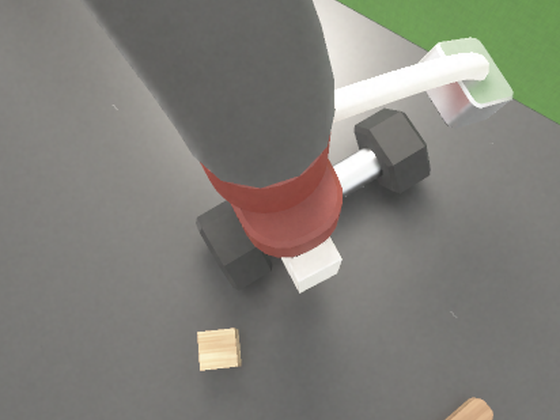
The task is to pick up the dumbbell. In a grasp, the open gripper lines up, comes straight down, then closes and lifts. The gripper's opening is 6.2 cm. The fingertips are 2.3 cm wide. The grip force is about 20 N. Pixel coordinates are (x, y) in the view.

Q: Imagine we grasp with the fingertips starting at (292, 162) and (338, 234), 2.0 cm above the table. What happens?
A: It's held firmly, and lifts cleanly.
